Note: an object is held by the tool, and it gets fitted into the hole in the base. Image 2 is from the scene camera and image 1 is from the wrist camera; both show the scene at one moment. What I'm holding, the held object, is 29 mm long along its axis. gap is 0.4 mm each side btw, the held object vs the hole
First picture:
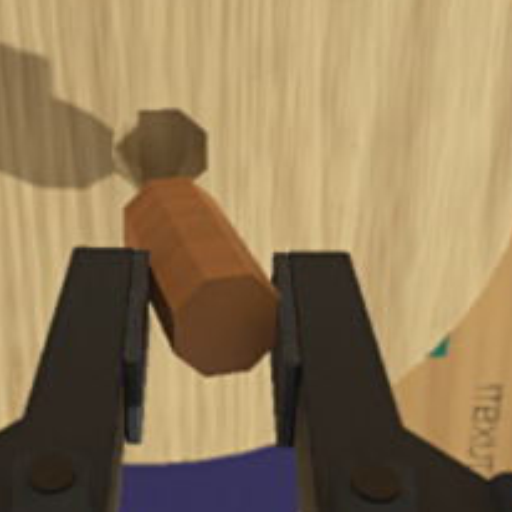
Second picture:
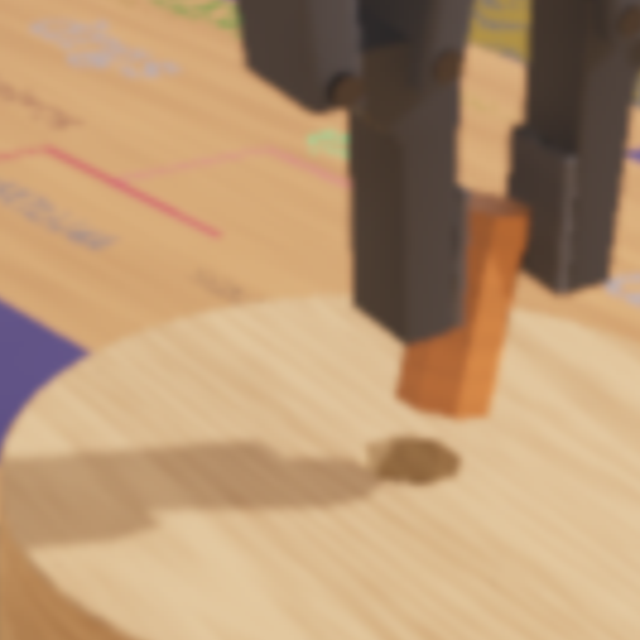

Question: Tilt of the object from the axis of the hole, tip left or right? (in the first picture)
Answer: left
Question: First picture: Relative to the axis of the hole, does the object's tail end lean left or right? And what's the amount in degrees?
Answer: 12 degrees right
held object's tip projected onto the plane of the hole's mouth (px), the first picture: (166,182)
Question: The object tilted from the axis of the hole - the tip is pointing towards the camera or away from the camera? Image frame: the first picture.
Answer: away
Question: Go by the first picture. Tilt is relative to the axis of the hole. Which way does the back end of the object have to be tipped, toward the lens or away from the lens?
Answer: Away from the lens
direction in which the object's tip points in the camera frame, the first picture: [-0.23, -0.40, 0.89]
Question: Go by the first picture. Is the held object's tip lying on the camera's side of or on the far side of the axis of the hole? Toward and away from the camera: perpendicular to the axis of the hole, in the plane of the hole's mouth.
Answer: far side
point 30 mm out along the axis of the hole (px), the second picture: (426,268)
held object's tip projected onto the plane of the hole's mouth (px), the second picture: (436,474)
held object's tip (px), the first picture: (169,221)
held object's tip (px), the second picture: (442,403)
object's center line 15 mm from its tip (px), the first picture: (196,271)
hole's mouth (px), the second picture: (411,460)
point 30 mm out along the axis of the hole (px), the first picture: (166,266)
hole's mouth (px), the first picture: (160,152)
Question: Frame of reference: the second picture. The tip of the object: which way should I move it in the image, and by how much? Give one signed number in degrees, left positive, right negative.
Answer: -6°
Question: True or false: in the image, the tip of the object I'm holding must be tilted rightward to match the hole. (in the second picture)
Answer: True
